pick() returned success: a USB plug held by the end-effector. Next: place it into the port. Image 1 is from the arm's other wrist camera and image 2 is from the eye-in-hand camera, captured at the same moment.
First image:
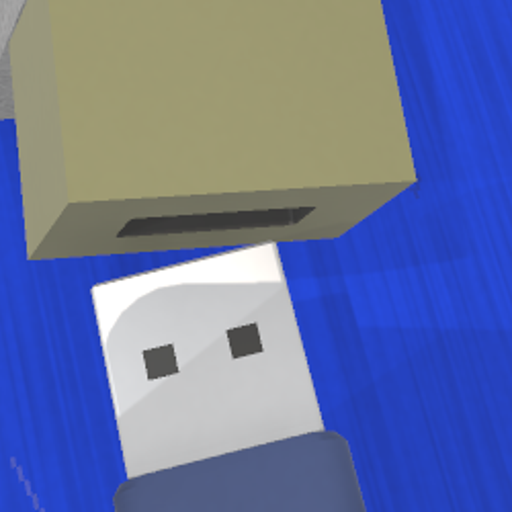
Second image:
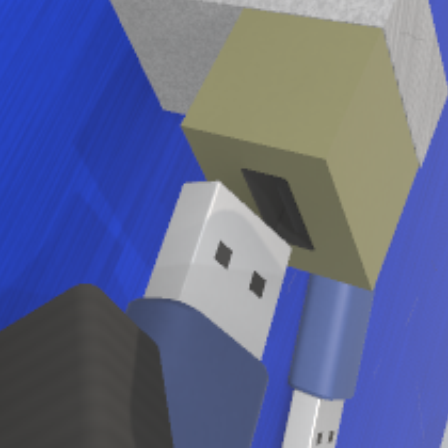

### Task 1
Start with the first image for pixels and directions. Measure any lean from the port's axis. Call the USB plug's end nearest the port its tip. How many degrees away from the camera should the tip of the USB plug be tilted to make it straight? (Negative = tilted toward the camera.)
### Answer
-5°
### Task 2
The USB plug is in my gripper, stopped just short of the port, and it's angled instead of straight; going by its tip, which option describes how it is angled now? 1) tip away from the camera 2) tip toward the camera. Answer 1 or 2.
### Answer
1
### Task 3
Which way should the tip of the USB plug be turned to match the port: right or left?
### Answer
Right
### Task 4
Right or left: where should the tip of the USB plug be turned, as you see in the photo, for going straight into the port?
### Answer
right
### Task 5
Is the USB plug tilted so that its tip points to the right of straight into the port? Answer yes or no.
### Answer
no
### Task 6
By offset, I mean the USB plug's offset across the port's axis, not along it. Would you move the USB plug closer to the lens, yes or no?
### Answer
Yes
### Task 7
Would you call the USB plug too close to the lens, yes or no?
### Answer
No
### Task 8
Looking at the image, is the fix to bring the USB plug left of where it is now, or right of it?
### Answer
The fix is to bring it right.
